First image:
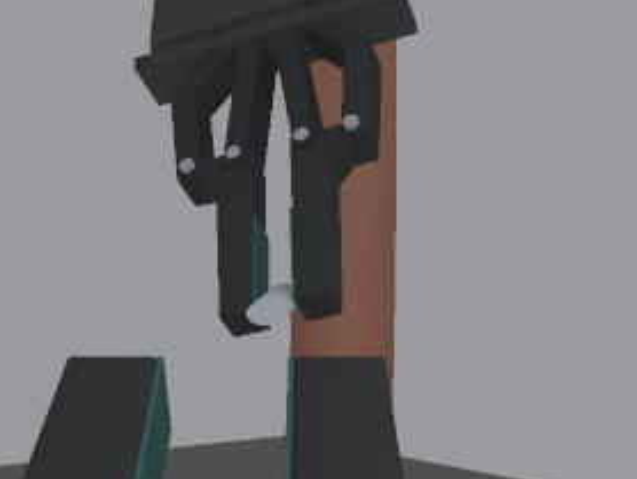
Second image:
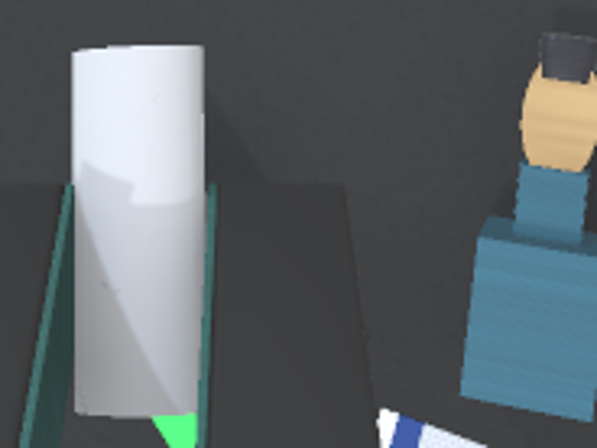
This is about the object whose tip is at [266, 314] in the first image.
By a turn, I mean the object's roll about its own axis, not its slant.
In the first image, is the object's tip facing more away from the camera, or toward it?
Toward
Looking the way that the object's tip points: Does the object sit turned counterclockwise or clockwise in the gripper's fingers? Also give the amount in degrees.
Counterclockwise, 15 degrees
